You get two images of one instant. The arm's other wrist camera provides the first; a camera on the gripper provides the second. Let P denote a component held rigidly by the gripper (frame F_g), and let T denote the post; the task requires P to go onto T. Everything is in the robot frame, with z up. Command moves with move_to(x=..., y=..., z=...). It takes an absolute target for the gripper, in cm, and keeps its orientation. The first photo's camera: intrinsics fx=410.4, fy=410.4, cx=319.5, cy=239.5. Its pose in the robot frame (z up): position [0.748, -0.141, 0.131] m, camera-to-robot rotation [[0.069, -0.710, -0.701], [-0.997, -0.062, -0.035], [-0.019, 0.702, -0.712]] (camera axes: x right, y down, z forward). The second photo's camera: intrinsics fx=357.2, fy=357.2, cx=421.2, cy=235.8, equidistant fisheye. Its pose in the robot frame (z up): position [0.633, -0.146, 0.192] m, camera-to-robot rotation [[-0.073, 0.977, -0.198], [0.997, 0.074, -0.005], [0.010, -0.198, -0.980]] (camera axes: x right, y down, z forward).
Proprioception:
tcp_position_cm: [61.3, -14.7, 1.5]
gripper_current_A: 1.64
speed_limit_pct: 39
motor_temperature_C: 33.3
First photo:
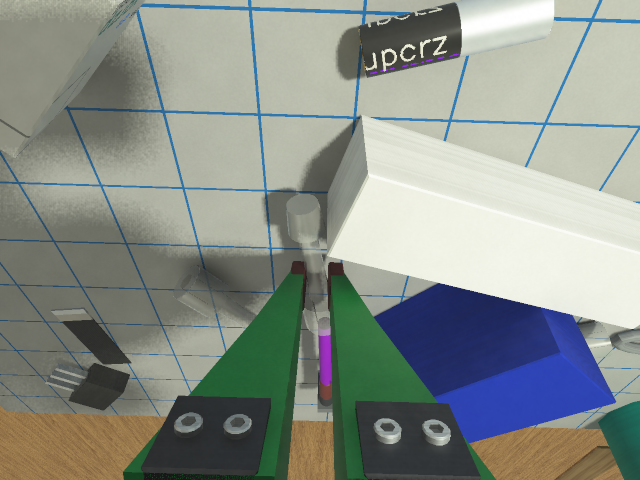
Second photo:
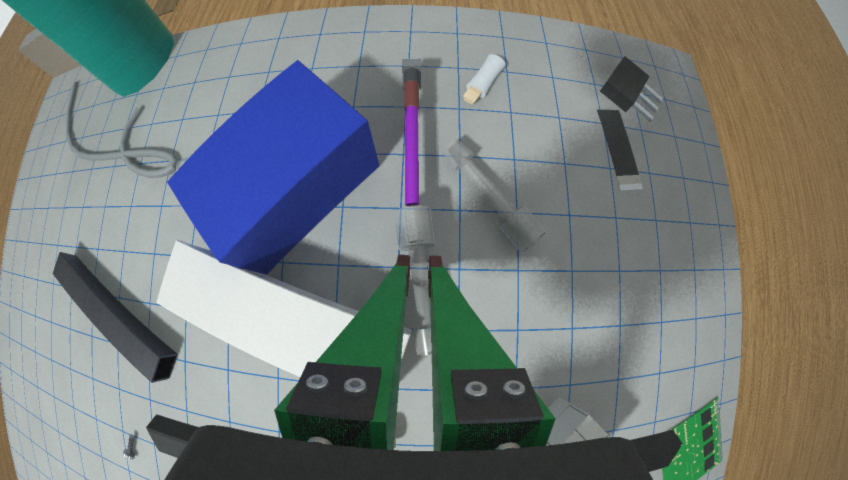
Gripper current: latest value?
1.64 A
